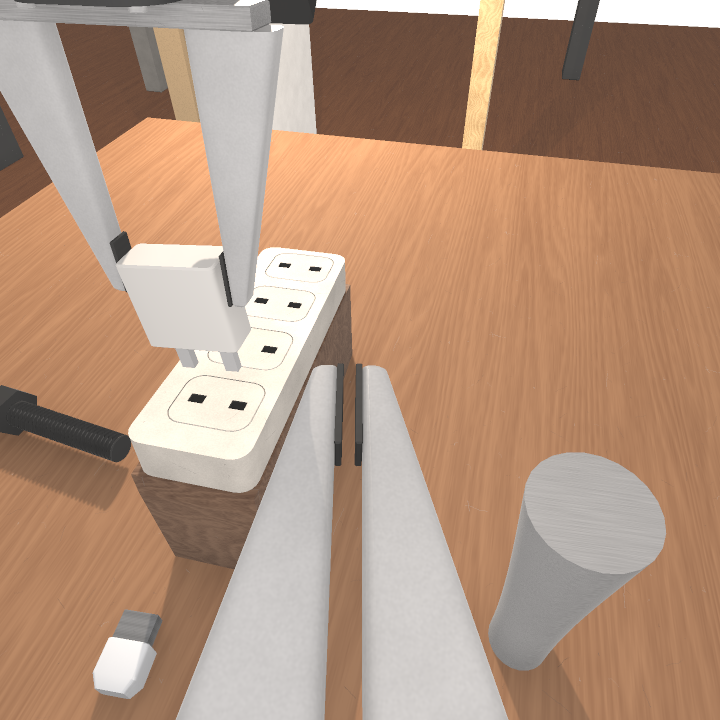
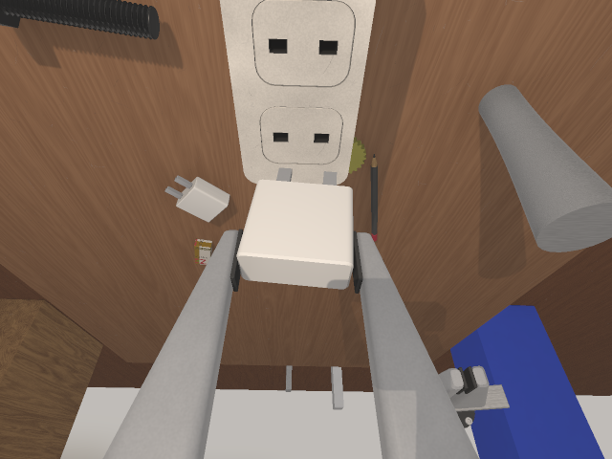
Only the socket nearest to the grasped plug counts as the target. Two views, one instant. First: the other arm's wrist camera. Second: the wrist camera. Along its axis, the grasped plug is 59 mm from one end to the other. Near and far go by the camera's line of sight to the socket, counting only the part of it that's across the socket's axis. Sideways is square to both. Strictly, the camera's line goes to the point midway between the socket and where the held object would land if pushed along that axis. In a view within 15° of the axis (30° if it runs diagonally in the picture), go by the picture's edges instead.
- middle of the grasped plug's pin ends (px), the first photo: [212, 367]
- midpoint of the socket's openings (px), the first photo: [217, 401]
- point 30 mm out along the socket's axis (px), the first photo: [206, 356]
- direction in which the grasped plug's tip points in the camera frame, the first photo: [0.09, 0.76, 0.65]
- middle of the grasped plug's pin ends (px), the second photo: [307, 172]
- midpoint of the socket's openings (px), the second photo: [301, 137]
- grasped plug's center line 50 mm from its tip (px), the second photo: [296, 254]
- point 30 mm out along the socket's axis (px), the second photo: [300, 172]
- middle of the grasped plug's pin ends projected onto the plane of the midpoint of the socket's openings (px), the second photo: [307, 142]
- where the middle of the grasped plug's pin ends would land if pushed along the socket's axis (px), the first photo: [221, 406]

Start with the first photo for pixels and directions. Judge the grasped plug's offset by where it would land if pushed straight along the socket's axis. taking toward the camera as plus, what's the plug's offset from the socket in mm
+4 mm

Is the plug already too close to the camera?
Yes

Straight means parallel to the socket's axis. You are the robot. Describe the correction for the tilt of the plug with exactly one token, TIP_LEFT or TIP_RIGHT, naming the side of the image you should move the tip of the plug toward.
TIP_LEFT

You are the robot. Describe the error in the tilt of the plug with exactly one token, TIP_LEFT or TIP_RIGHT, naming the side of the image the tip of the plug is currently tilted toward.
TIP_RIGHT

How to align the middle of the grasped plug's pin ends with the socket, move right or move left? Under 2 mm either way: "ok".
ok

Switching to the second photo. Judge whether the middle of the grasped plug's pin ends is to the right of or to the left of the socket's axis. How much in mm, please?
right, 3 mm

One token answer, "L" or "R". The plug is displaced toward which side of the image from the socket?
R

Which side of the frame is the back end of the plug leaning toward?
Left
